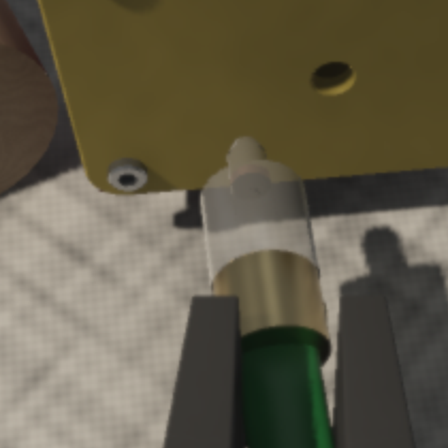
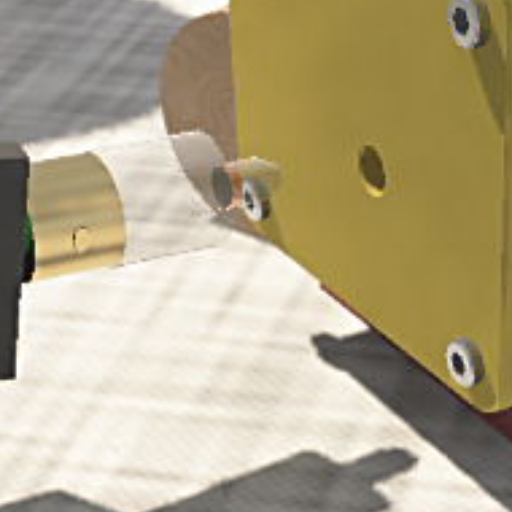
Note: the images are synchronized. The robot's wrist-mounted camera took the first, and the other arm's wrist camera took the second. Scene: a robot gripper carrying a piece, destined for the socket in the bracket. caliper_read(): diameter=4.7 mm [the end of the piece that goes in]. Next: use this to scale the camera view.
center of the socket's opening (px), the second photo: (371, 170)
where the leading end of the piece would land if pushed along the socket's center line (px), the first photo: (240, 108)
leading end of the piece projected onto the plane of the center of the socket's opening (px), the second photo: (320, 165)
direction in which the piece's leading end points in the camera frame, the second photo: [0.81, -0.28, 0.52]
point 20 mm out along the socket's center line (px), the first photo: (355, 216)
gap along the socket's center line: 0.0056 m
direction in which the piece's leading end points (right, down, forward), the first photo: [-0.13, -0.87, 0.47]
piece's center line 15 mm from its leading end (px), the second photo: (148, 200)

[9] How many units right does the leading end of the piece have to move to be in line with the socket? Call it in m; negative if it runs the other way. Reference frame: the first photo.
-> 0.0115

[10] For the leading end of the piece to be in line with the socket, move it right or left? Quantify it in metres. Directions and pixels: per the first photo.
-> 0.0115 m right
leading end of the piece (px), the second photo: (275, 176)
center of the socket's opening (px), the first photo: (332, 78)

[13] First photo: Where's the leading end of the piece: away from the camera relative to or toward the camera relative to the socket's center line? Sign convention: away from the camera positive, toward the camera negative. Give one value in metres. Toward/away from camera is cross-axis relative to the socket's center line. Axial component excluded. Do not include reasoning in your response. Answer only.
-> 0.0026

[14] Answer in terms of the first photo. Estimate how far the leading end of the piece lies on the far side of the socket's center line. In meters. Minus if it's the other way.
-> 0.0026

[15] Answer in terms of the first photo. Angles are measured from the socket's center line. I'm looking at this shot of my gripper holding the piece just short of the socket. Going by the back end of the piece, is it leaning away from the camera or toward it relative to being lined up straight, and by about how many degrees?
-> Toward the camera, 3°
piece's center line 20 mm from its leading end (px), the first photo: (265, 279)
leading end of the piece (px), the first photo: (244, 144)
